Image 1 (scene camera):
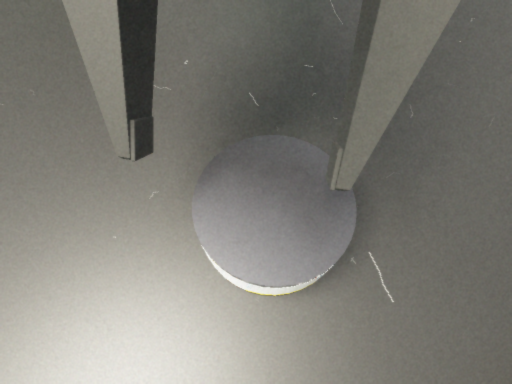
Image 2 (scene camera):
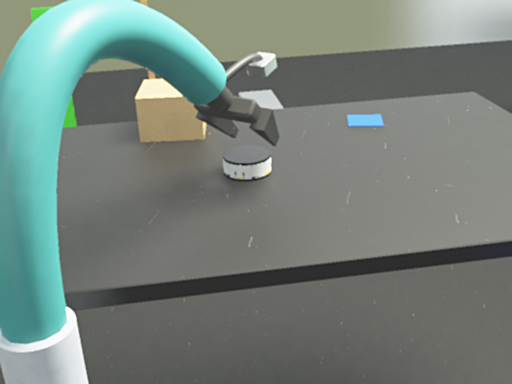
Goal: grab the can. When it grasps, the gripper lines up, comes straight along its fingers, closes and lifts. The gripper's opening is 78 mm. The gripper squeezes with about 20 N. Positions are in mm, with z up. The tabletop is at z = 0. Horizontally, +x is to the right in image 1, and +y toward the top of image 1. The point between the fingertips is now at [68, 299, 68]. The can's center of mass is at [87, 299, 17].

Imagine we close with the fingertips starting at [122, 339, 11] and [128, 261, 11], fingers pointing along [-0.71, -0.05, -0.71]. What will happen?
It slips out as the fingers close.
